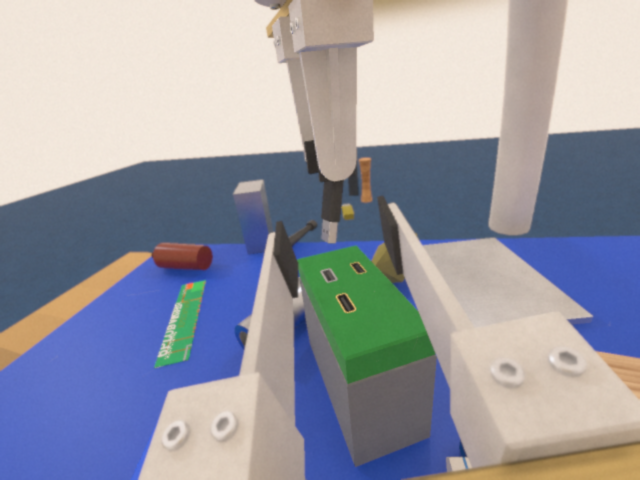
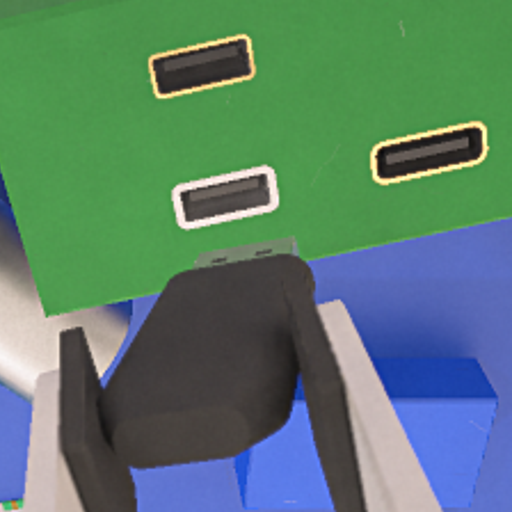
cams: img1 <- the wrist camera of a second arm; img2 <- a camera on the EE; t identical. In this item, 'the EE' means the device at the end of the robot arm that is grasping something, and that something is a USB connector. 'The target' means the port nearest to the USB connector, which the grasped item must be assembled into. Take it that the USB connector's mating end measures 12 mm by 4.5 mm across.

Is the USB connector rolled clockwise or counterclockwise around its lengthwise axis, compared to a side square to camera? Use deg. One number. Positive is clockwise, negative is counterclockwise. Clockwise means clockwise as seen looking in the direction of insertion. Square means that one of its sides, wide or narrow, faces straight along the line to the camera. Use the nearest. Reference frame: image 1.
-21
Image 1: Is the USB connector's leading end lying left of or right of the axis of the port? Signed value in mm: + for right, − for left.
2
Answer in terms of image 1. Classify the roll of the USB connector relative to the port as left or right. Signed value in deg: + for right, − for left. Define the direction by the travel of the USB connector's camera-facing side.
2
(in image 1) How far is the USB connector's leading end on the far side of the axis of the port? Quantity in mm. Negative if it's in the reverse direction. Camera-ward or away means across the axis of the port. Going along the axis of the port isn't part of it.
0
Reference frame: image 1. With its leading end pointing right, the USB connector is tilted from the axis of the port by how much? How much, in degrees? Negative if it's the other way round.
-11
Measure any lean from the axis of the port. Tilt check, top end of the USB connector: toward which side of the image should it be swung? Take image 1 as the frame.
Left
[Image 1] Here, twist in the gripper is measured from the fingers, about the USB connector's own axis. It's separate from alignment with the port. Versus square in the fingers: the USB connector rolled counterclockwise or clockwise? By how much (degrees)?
Clockwise, 1°
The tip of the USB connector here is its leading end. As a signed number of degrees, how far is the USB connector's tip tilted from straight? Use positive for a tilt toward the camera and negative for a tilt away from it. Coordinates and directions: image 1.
+15°
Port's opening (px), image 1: (328,275)
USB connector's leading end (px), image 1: (328,241)
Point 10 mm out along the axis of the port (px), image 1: (327,260)
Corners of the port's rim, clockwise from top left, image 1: (322,271), (329,269), (335,279), (328,281)
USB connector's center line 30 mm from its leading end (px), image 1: (333,187)
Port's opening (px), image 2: (225,197)
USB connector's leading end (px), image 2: (250,261)
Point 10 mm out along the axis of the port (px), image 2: (234,229)
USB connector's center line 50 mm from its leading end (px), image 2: (185,425)
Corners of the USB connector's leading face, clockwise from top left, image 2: (198,252), (295,235), (302,271), (206,287)
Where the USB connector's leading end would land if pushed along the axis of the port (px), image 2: (227,185)
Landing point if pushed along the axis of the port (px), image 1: (331,275)
